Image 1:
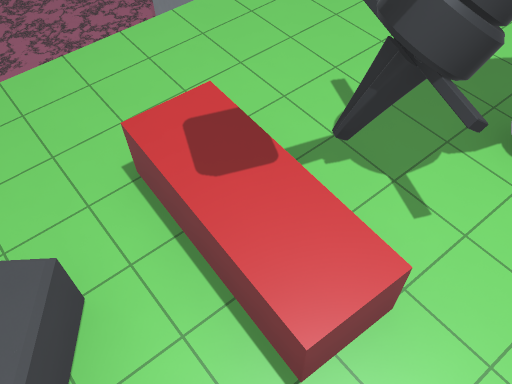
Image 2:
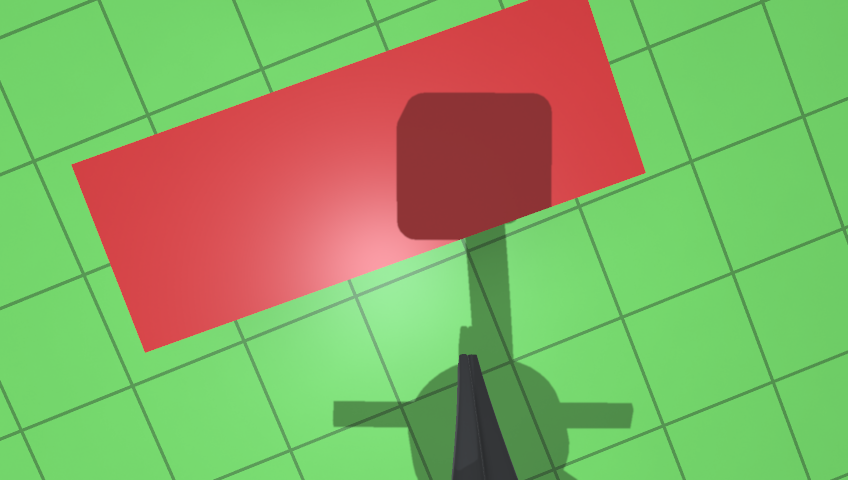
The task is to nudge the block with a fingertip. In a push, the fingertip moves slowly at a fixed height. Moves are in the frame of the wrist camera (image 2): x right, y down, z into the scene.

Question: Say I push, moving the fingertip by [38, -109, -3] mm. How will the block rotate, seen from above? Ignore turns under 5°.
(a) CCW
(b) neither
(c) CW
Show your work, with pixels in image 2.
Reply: The push goes from [466, 361] to [576, 55].
In image 2, it goes mostly up.
The center of mass is at [371, 179].
The push's line passes right of the center of mass.
Pushing up, right of the center of mass, turns it counterclockwise.
Answer: a
